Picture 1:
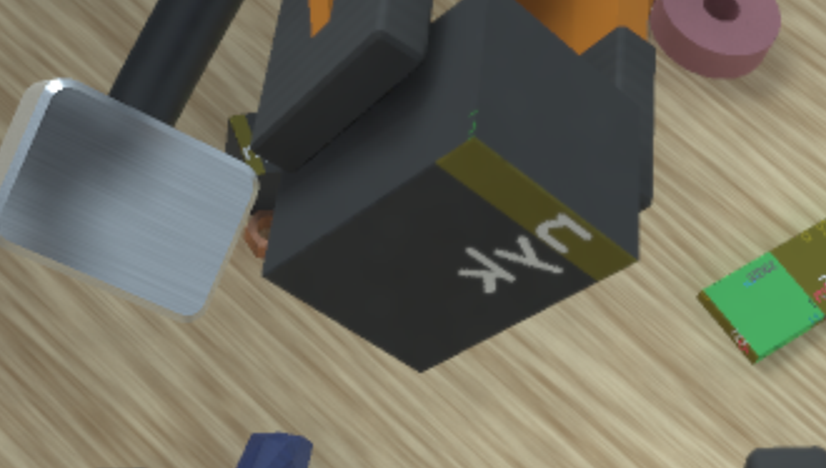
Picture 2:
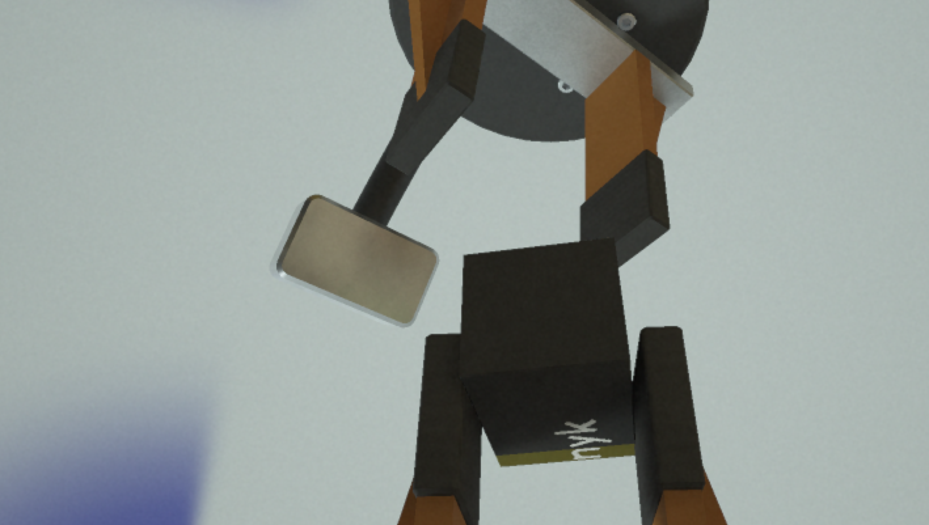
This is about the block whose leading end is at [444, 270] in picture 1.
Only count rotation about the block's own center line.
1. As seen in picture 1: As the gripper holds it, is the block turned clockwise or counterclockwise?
Clockwise
